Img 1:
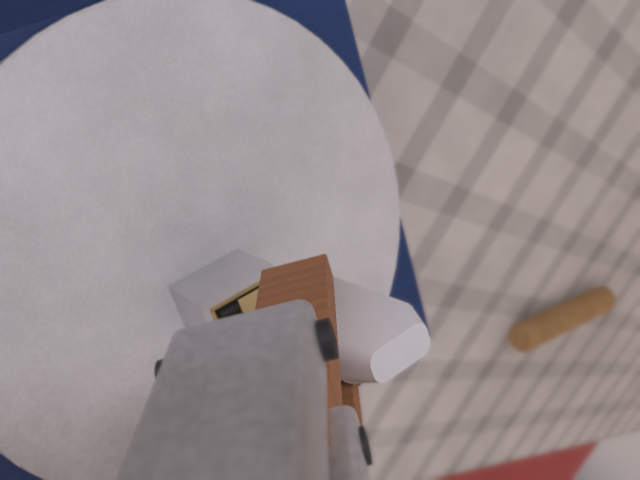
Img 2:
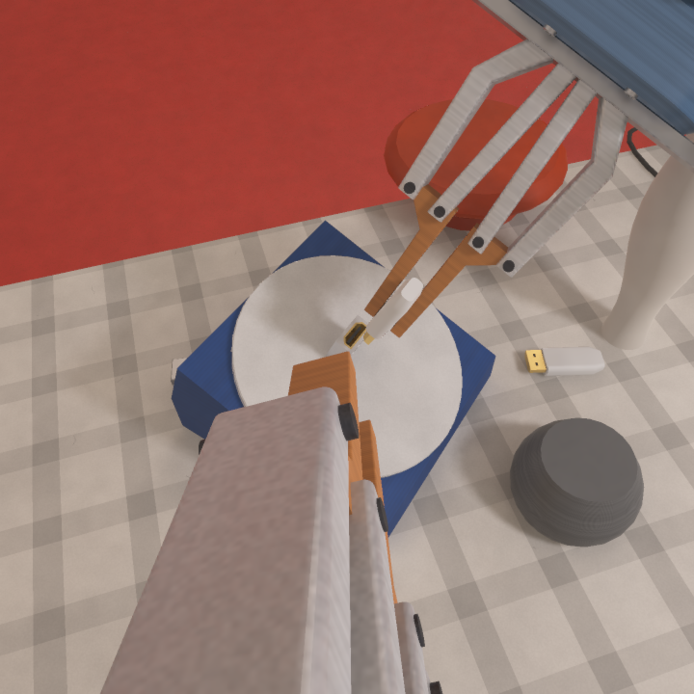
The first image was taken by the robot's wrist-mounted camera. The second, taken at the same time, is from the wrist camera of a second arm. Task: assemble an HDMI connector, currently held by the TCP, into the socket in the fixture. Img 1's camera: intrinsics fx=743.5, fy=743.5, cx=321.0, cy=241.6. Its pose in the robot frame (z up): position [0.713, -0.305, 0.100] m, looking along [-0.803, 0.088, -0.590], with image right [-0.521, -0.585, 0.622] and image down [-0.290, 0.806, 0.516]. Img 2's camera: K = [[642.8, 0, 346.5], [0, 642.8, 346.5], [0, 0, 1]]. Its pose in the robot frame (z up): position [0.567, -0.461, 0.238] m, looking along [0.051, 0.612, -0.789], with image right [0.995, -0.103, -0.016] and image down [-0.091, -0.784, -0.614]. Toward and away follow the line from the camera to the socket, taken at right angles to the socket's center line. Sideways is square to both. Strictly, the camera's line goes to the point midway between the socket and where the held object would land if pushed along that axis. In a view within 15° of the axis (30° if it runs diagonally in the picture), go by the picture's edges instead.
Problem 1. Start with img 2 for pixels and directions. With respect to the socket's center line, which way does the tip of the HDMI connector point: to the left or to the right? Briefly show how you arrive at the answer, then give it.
Tip at (372, 332)
30 mm back along its center line: (399, 302)
If it were straight, that would be at (396, 301)
The difference has a component of 3.4 px to the right
At about 2.4 px/mm, that's 3.4 / 2.4 = 1.4 mm
Its tail end leans asin(1.4 / 30) = 3° that way, so its tip points to the left
Answer: Left
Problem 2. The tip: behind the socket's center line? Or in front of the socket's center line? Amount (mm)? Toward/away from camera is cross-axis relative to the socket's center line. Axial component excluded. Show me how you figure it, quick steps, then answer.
Img 2: tip at (372, 332), socket at (354, 334)
Img 1: tip at (270, 292), socket at (245, 303)
Let g be the gap along the axis, d the offset away from img 2's camera, and s the offset to the right in img 2
s ≈ 6.0 mm
In img 2 it looks 5.5 mm out along the axis: 0.53 g + 0.85 d - 0.02 s = 5.5
In img 1 it looks 3.3 mm out along the axis: 0.55 g - 0.46 d - 0.7 s = 3.3
Solving: g = 12.6 mm, d = -1.2 mm
Answer: In front, 1.2 mm
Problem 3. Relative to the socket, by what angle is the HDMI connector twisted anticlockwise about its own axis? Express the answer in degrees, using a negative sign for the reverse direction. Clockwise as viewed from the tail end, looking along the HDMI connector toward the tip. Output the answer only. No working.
0
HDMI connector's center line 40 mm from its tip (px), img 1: (392, 349)
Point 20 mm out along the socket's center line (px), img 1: (294, 331)
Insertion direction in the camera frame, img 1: [-0.56, -0.20, 0.80]
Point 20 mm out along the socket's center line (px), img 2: (368, 315)
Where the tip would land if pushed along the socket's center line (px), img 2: (363, 343)
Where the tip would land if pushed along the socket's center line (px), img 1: (240, 278)
